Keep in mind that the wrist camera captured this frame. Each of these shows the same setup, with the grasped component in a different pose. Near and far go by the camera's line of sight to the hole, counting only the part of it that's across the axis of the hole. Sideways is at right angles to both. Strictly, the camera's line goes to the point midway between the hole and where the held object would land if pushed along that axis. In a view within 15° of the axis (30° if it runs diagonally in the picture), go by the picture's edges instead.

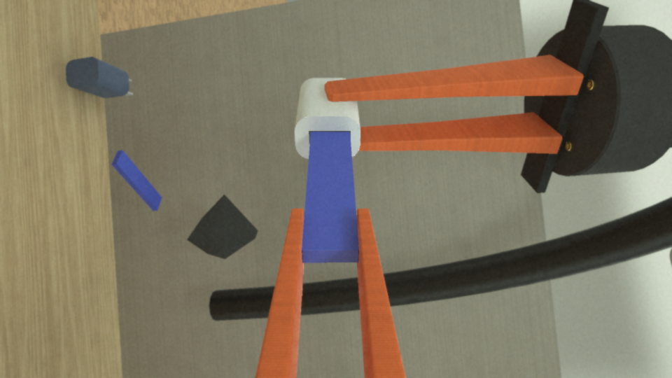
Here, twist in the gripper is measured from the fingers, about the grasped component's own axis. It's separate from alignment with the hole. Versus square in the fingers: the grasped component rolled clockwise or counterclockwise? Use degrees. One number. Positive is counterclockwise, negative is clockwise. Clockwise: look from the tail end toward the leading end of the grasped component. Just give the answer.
0
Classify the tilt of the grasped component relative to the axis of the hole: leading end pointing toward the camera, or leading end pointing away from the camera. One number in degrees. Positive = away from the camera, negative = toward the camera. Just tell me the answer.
0
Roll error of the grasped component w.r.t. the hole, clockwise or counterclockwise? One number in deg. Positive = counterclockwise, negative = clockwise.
0
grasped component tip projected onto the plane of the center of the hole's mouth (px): (330, 136)
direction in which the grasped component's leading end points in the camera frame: [-0.01, -0.57, 0.82]

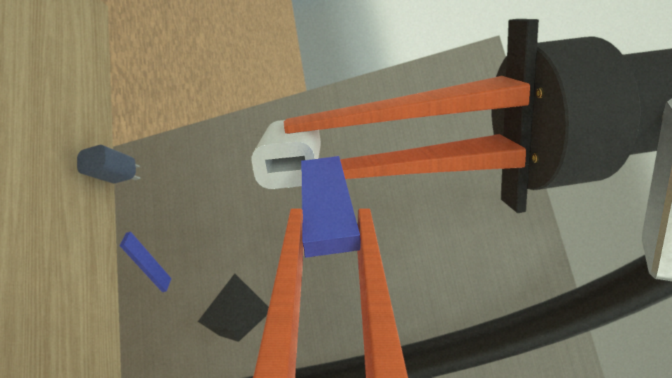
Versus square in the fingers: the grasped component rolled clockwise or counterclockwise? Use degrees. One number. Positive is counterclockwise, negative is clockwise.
6
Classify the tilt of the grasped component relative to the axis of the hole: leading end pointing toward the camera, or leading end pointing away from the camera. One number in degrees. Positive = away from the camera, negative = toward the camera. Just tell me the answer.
2
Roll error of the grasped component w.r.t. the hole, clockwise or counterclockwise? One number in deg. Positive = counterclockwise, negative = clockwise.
0
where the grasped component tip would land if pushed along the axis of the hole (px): (321, 163)
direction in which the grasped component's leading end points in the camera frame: [-0.08, -0.38, 0.92]

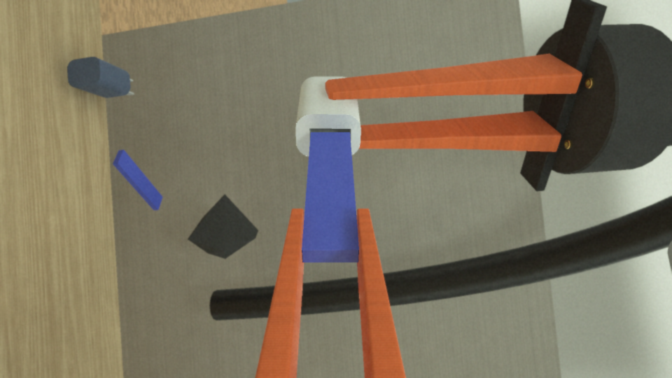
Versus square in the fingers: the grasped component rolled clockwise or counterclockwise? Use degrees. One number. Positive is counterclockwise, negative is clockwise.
0
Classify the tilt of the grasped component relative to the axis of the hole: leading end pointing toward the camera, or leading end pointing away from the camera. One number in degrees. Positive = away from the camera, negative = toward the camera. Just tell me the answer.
0
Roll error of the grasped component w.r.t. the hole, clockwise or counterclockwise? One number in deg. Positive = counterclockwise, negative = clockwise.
0
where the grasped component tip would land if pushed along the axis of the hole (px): (330, 135)
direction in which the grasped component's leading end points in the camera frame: [-0.01, -0.57, 0.82]

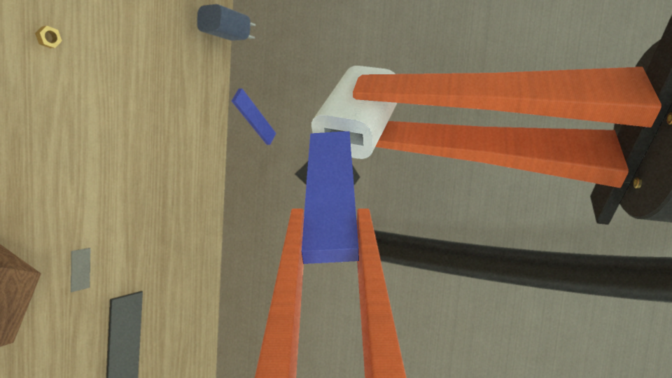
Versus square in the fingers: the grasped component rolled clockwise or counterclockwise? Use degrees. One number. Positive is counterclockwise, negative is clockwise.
4
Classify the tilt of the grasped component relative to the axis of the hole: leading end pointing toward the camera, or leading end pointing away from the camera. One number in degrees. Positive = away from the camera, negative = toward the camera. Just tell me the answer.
19
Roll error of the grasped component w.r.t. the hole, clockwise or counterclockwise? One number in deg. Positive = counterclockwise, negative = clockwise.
0
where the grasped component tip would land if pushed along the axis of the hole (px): (333, 131)
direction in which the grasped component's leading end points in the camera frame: [-0.01, -0.57, 0.82]

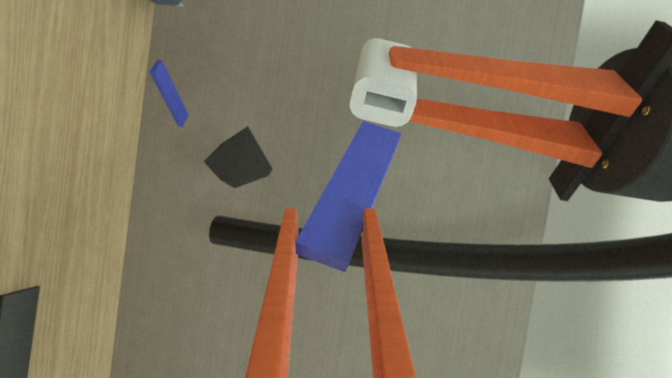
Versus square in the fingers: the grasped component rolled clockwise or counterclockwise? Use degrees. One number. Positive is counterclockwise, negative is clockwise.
-9
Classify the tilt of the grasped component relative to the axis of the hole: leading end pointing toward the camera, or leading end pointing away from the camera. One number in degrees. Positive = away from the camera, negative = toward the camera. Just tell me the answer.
1
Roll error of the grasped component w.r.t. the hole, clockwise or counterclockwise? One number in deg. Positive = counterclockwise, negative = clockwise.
2
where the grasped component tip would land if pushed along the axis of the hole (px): (383, 111)
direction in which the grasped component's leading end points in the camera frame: [0.32, -0.60, 0.73]

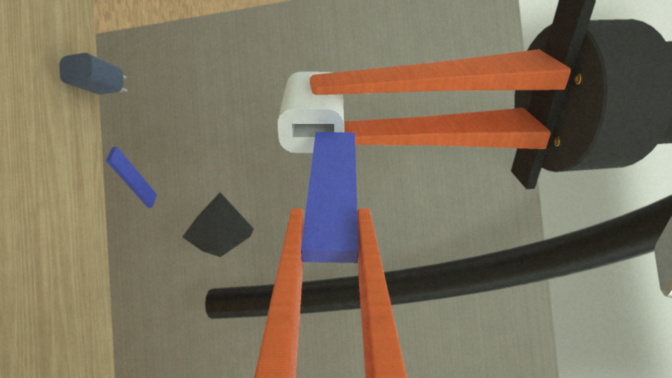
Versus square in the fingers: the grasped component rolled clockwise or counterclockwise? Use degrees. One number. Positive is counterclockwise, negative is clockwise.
0
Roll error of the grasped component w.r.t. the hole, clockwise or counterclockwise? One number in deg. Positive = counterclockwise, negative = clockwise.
0
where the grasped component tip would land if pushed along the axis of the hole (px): (335, 136)
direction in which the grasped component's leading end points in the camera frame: [0.02, -0.57, 0.82]

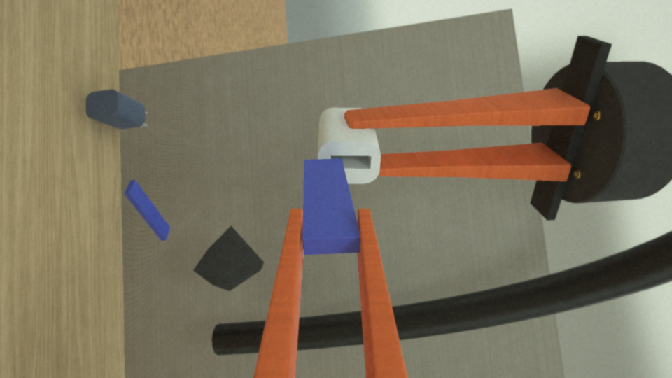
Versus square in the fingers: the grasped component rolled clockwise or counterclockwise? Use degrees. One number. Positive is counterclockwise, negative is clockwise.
1
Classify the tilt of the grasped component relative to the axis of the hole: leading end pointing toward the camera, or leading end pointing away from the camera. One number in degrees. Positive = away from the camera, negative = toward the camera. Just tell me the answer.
8
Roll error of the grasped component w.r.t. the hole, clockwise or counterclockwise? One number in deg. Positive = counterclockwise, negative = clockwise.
2
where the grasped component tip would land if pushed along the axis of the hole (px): (323, 161)
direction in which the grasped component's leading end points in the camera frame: [-0.06, -0.37, 0.93]
